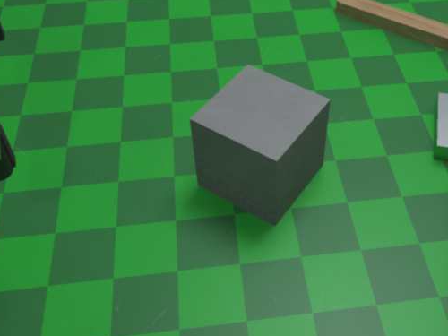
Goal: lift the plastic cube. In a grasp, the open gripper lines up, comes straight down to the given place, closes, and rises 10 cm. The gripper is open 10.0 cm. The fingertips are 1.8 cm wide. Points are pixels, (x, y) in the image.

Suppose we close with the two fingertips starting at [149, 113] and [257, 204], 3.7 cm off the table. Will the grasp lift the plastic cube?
No.
